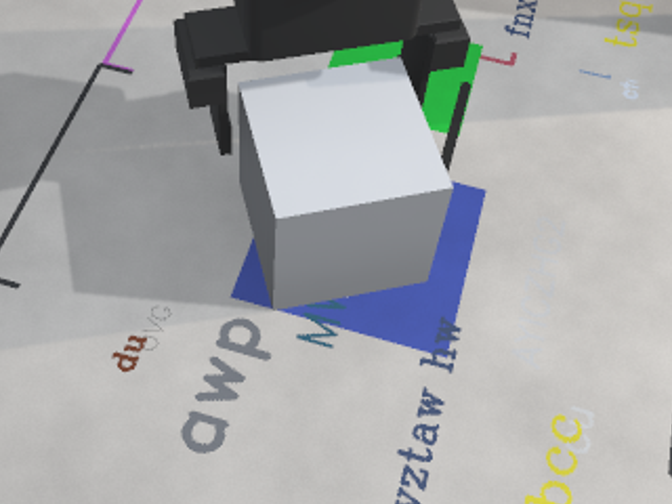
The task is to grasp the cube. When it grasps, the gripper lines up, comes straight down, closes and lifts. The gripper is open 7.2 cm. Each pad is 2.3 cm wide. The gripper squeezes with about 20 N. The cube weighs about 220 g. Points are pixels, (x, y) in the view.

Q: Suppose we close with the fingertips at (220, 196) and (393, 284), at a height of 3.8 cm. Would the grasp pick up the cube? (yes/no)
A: no
